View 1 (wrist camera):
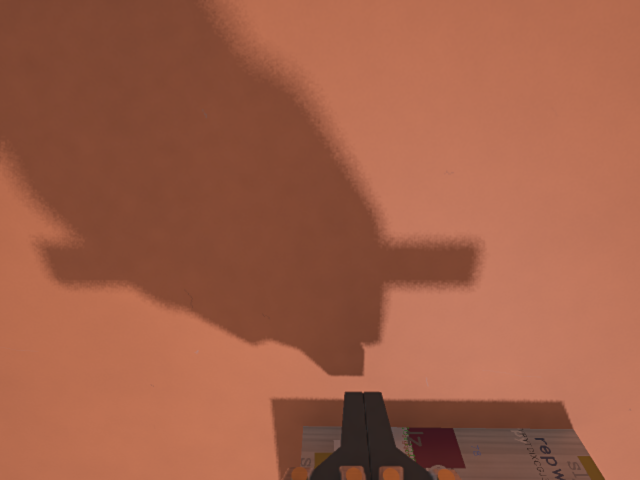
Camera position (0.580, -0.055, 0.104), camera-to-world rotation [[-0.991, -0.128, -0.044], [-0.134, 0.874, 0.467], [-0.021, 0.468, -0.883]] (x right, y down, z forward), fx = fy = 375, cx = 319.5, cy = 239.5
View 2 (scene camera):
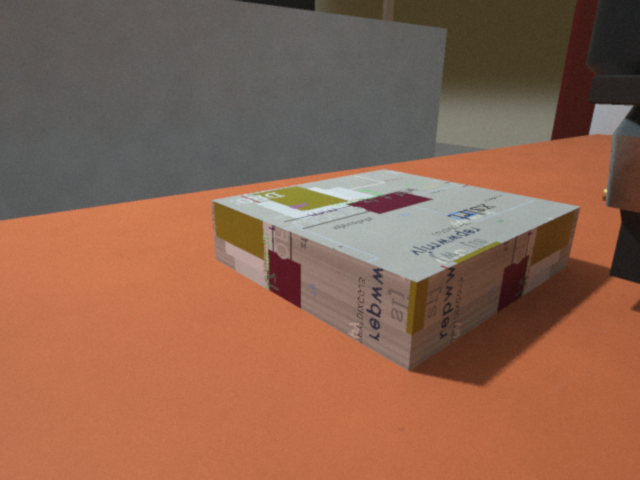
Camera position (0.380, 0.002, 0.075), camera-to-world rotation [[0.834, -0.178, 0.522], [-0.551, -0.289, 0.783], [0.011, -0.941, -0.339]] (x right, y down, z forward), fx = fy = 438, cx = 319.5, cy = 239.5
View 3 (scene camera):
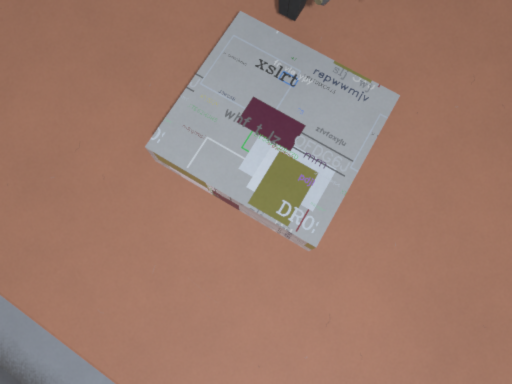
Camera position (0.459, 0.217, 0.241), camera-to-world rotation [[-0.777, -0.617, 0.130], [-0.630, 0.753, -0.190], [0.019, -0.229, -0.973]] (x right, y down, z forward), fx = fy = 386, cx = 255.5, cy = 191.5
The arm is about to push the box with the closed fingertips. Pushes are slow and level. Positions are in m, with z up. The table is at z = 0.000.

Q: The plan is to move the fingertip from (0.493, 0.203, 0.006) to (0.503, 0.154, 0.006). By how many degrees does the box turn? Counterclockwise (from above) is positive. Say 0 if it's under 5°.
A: 0
